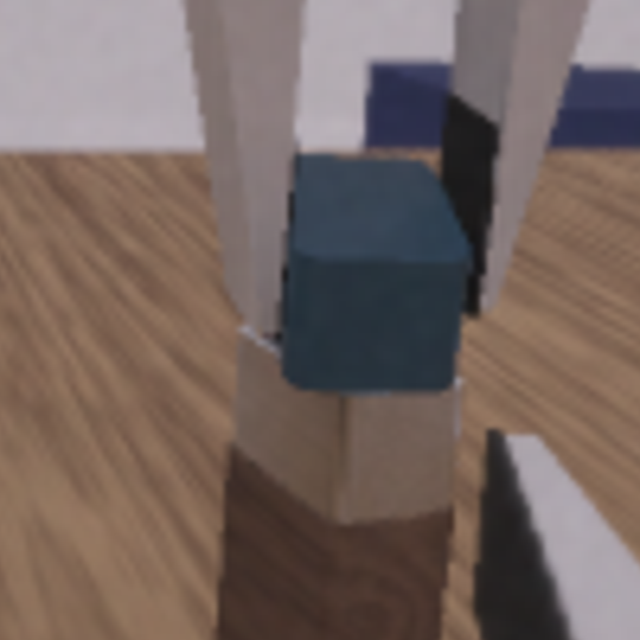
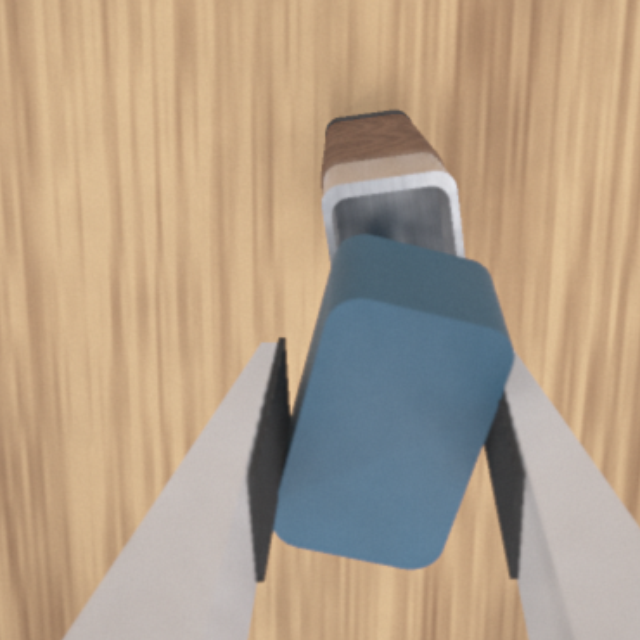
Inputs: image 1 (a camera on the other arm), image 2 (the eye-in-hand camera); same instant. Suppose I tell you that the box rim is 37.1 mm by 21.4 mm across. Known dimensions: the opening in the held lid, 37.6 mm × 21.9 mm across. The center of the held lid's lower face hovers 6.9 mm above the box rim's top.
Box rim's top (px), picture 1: (347, 354)
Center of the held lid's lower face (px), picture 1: (355, 329)
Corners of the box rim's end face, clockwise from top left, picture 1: (232, 325), (349, 315), (473, 385), (346, 400)
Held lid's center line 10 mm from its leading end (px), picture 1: (361, 267)
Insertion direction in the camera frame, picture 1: [-0.05, 0.98, 0.17]
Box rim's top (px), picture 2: (401, 290)
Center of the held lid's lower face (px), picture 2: (386, 360)
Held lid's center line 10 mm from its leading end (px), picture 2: (386, 399)
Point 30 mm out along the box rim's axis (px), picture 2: (421, 370)
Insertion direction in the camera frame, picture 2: [-0.05, -0.20, 0.98]
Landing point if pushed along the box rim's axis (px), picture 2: (383, 342)
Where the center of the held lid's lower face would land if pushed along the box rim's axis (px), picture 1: (352, 374)
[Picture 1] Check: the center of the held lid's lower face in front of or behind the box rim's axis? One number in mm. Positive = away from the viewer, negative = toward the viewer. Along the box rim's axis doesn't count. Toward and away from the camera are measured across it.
-9.4
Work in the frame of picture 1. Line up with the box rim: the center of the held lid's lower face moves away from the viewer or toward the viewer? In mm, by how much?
9.4 mm away
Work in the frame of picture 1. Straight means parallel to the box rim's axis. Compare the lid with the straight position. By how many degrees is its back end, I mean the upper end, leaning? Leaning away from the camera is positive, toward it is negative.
-9°
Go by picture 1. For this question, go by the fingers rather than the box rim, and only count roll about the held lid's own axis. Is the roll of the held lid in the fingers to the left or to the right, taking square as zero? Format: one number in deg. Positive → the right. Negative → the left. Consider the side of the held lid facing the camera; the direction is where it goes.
-16
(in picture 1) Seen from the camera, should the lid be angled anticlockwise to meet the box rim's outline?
Yes
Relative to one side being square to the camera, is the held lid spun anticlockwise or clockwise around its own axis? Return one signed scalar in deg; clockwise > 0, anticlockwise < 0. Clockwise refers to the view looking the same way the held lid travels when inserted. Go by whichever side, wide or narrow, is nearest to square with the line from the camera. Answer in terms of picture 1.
-9
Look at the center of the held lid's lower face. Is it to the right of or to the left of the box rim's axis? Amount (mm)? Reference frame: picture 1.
0.9 mm right
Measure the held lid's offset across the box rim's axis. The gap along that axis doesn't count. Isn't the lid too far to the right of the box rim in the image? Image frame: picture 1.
Yes
